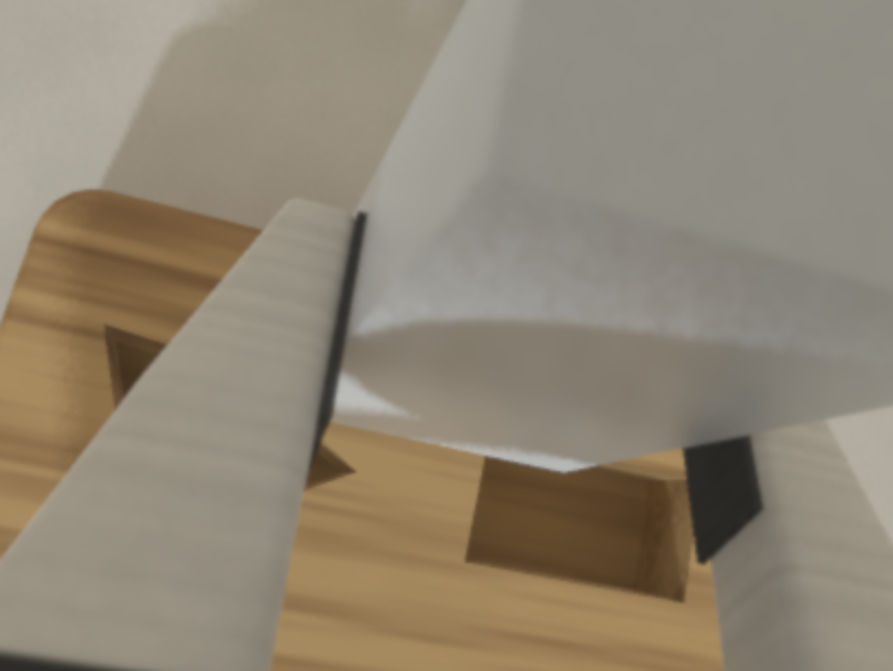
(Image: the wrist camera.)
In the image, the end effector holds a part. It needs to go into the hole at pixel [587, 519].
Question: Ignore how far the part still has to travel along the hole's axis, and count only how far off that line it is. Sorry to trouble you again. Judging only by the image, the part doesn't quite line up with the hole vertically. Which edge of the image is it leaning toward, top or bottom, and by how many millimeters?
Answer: Top, 25.0 mm
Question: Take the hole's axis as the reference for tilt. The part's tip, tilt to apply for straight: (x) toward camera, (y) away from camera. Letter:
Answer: y
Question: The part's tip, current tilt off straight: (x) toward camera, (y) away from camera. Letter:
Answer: x
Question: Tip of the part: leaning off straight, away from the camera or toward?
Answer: Toward
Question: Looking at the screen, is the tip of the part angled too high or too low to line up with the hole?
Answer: Too low
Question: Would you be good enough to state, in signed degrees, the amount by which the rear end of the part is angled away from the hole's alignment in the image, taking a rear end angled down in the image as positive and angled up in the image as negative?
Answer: -3°
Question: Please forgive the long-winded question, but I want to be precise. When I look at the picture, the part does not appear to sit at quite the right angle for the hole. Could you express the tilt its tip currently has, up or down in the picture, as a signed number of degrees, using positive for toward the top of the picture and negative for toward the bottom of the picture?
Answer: -3°
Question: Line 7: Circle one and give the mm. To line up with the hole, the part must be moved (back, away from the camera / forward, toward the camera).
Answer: Back, away from the camera, 30.9 mm
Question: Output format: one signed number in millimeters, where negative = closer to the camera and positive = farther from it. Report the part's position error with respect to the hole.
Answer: -30.9
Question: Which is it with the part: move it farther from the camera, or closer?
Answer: Move it farther from the camera, 30.9 mm.
